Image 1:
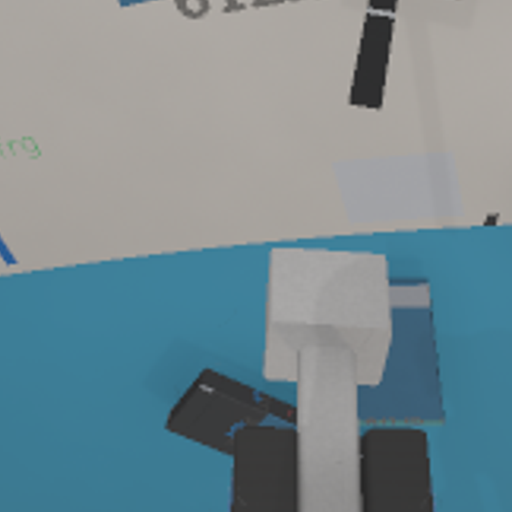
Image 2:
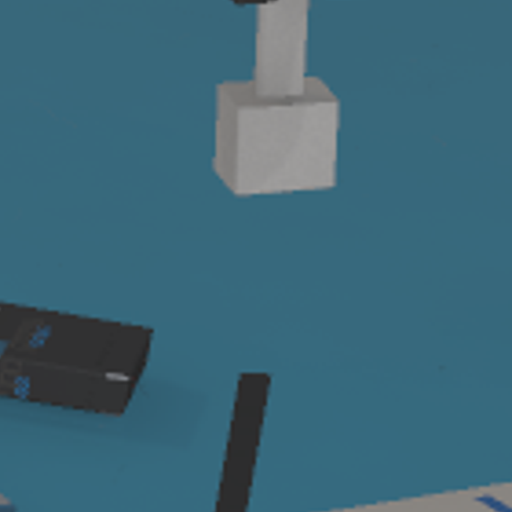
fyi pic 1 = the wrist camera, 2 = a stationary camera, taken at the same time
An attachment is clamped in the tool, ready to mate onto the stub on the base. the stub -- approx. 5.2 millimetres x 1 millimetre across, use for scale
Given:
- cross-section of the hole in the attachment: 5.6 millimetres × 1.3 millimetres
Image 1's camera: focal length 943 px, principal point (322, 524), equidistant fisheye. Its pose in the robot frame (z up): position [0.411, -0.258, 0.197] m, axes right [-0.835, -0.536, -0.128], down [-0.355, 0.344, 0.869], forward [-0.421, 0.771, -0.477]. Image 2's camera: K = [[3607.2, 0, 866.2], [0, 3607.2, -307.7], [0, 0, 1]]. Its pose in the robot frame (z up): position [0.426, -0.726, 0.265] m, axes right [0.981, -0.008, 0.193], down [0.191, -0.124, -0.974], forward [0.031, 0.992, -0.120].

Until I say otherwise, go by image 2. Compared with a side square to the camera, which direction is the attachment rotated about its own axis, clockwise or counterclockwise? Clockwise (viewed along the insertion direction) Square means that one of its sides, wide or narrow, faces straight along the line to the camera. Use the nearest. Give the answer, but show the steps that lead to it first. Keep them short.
Across its leading end, its midline runs from (223, 183) to (323, 174)
Square to the camera, that would run from (221, 177) to (326, 180)
So it's rolled about 18° counterclockwise
Answer: counterclockwise
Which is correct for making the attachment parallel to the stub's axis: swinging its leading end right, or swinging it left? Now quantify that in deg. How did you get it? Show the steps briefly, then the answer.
Leading end at (273, 179)
20 mm back along its center line: (280, 59)
If it were straight, that would be at (295, 57)
The difference has a component of 15.0 px left
At about 6.41 px/mm, that's 15.0 / 6.41 = 2.3 mm
Its rear end leans asin(2.3 / 20) = 7° that way, so its leading end points right
Answer: left, 7 degrees
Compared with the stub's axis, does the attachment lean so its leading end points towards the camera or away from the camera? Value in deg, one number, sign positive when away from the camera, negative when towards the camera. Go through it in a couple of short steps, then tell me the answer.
If it were straight, the attachment would be seen about 74° from end-on
It's seen about 69° from end-on
Its rear end leans 74 - 69 = 5° towards the camera, so its leading end points away from the camera
Answer: 5
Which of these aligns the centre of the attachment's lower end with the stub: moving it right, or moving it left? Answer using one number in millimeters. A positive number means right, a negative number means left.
2.7
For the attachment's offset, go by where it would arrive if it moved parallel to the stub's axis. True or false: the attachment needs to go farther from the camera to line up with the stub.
False
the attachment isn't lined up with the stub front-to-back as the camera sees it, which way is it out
back, away from the camera
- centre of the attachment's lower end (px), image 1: (324, 279)
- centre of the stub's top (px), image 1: (365, 104)
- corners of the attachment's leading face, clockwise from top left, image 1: (271, 245), (387, 253), (374, 311), (265, 304)
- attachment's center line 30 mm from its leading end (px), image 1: (328, 449)
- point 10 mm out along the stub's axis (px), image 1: (358, 142)
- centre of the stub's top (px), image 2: (255, 374)
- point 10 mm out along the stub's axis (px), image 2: (266, 313)
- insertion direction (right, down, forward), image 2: [-0.19, 0.97, 0.12]
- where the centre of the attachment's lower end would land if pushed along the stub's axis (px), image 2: (243, 349)
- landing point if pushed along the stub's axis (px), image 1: (346, 157)
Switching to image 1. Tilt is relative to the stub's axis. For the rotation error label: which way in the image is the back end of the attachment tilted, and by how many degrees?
Right, 8°
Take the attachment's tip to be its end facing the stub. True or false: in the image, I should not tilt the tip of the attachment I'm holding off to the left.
True
